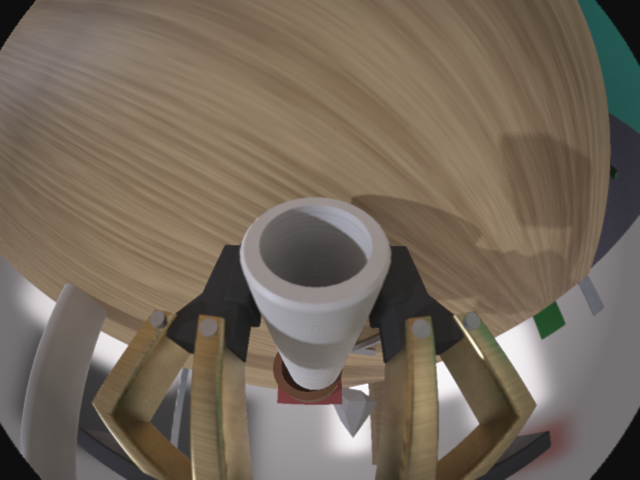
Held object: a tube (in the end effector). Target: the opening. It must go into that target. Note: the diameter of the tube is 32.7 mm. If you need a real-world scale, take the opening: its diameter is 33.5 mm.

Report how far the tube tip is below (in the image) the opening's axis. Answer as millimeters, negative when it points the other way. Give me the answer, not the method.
-1
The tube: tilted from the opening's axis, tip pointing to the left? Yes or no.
Yes
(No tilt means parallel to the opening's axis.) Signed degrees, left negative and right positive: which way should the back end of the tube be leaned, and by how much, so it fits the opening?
-2°
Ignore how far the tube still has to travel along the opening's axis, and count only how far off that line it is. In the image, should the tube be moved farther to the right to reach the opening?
No
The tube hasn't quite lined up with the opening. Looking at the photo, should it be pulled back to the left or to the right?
It should be pulled back to the left.
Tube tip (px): (314, 365)
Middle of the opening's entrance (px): (307, 367)
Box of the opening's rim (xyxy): [281, 343, 333, 391]
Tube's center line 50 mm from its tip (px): (314, 340)
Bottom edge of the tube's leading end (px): (314, 389)
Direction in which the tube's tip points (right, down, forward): [0.00, 0.71, 0.70]
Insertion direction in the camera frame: [0.03, 0.71, 0.70]
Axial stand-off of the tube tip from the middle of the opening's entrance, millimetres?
Unclear when looking along the axis: probably 0 to 16 mm. A look from the side would settle it.
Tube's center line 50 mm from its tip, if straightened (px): (310, 340)
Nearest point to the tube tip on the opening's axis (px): (307, 366)
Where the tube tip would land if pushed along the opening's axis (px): (314, 365)
